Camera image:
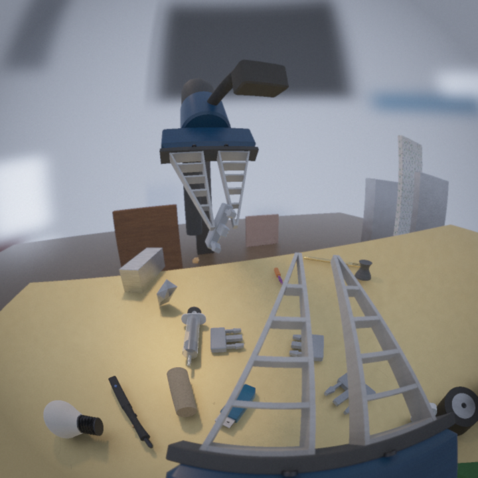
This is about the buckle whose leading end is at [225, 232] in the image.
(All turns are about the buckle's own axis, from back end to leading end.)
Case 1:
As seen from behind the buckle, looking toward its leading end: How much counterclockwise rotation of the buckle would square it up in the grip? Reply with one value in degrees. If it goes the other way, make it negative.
-26.8
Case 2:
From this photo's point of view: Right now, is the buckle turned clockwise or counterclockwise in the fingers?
clockwise
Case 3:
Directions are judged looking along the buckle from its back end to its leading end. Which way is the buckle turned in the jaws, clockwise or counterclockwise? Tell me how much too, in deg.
26.8 degrees counterclockwise
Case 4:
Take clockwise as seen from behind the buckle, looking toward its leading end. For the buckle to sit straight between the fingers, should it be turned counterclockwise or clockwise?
clockwise
